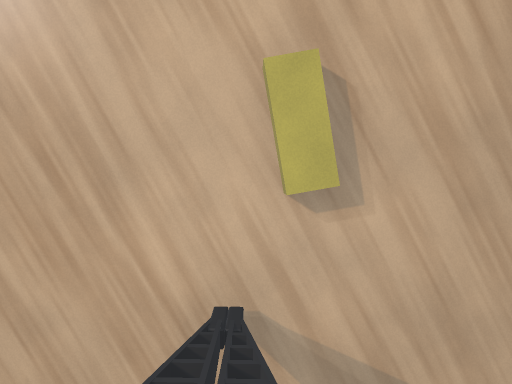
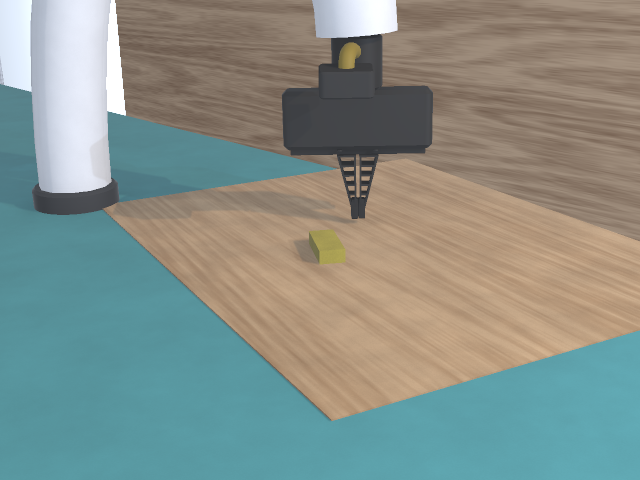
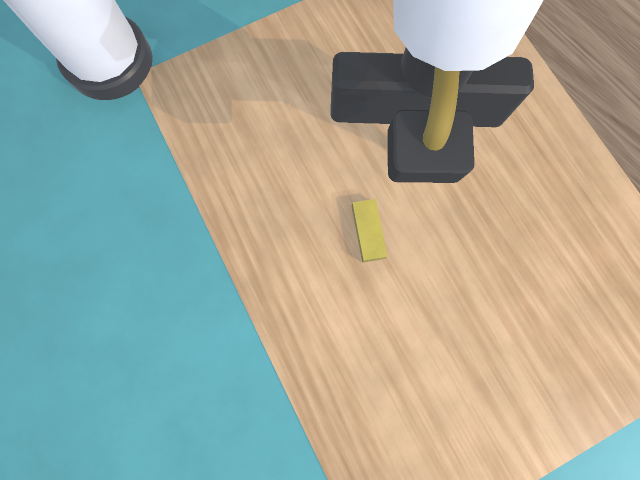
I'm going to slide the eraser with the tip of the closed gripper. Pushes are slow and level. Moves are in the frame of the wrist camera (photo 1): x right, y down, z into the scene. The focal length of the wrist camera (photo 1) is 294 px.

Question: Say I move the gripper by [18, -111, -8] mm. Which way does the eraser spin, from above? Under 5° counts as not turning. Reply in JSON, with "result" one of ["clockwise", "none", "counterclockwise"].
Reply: {"result": "clockwise"}
